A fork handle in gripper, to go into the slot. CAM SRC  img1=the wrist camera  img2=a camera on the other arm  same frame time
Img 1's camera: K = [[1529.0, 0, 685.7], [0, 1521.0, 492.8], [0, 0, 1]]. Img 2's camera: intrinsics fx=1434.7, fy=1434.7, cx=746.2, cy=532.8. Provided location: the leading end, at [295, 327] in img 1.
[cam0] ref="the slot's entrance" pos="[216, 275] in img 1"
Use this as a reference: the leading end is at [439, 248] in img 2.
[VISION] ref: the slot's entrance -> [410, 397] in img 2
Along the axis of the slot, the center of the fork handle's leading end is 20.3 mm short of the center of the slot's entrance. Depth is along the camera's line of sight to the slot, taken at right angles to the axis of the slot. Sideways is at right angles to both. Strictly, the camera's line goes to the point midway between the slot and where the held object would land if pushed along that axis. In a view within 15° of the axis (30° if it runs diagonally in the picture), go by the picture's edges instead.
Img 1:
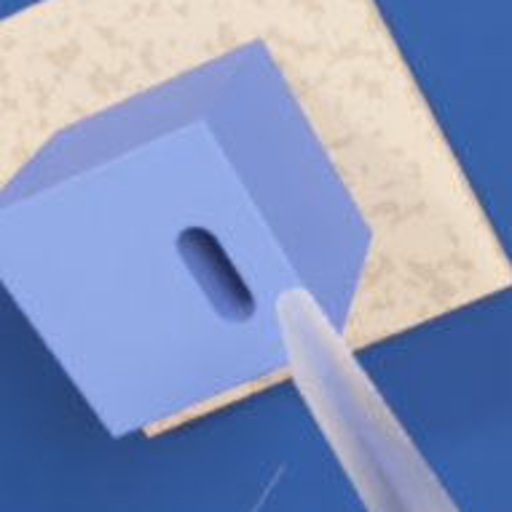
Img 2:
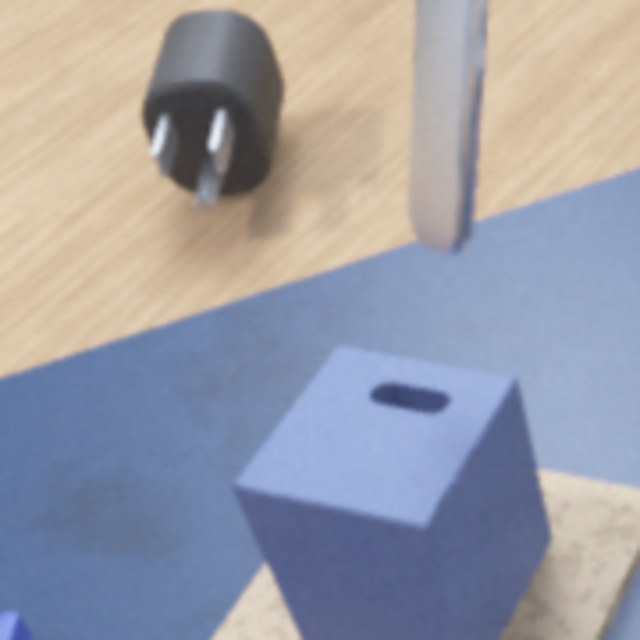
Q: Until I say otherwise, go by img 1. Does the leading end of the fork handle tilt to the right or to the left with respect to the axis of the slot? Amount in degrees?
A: 17° left
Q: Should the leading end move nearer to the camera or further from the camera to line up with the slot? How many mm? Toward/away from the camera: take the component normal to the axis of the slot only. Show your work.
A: Img 1: leading end at [295, 327], slot at [216, 275]
Img 2: leading end at [439, 248], slot at [410, 397]
Let g be the gap along the axis, d the offset away from img 1's camera, and s the offset to the right in img 1
s ≈ 10.7 mm
In img 1 it looks 1.2 mm out along the axis: 0.44 g + 0.9 d - 0.05 s = 1.2
In img 2 it looks 20.8 mm out along the axis: 0.76 g - 0.65 d + 0.01 s = 20.8
Solving: g = 20.4 mm, d = -8.0 mm
Final answer: 8.0 mm further
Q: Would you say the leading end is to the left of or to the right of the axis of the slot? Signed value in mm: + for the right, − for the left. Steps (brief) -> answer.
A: Leading end at [295, 327], slot at [216, 275]
Gap along the axis ≈ 20.3 mm
Pushed straight in, it lands at [321, 260]
Its miss has a component of 89.5 px to the right
Scale that way ≈ 8.34 px/mm
Offset = 89.5 / 8.34 = 10.7 mm
Final answer: 10.7
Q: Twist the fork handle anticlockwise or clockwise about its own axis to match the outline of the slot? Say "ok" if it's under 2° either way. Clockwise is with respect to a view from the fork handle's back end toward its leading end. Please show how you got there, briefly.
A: Across its leading end, its midline runs from [284, 330] to [306, 325]
Matched to the slot, that would run from [286, 333] to [305, 322]
So it's rolled about 18° clockwise
Final answer: anticlockwise
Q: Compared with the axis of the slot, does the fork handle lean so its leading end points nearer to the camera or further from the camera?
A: further
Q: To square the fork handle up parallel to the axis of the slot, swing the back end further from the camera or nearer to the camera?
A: further
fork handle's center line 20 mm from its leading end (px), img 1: [336, 393]
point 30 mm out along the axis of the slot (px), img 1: [160, 382]
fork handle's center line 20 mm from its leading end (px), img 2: [445, 118]
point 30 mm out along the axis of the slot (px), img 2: [364, 243]
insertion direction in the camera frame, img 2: [0.05, 0.67, 0.74]
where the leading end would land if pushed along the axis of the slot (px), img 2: [464, 349]
